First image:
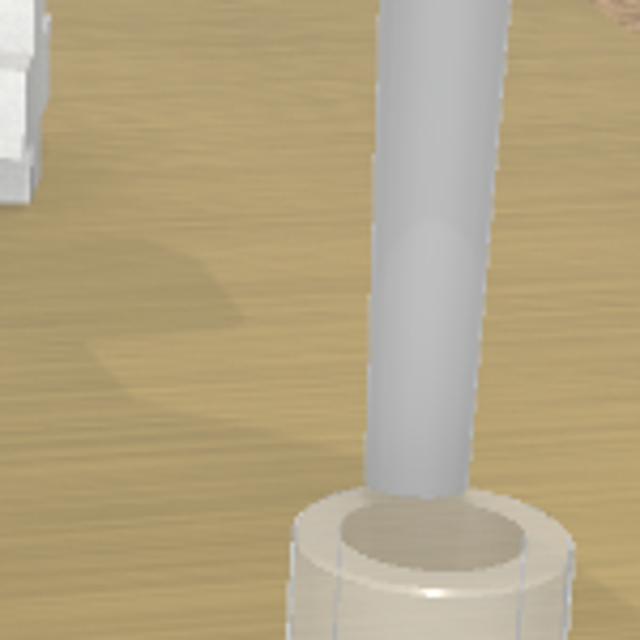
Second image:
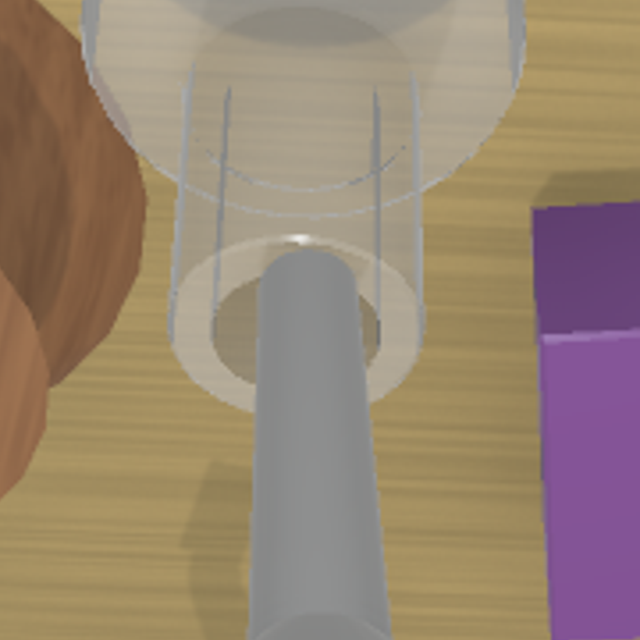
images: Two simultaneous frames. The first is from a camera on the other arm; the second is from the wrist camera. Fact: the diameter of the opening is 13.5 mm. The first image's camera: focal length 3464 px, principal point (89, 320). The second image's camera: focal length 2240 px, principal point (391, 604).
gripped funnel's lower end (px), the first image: (416, 483)
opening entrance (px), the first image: (433, 534)
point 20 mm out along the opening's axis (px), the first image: (450, 271)
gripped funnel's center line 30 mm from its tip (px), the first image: (440, 80)
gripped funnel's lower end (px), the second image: (308, 289)
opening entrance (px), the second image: (296, 334)
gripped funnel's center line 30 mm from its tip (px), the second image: (317, 564)
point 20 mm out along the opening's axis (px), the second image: (290, 527)
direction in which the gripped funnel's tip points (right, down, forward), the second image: [-0.05, -0.71, 0.70]
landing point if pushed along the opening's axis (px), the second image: (308, 277)
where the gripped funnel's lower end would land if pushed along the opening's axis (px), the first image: (415, 500)
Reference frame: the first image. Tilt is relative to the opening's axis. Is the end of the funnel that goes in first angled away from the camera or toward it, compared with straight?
toward
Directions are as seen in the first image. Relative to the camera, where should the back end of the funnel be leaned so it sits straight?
Toward the camera
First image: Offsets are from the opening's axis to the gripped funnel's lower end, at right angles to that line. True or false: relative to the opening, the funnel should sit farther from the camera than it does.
False
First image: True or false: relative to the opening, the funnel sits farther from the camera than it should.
True
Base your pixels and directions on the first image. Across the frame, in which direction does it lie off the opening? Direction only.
left
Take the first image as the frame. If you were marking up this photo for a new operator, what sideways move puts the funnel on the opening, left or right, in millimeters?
Right, 1.5 mm
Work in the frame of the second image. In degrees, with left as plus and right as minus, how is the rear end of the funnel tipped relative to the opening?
-2.0°
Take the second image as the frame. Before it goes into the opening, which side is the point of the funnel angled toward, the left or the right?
It's angled toward the left.
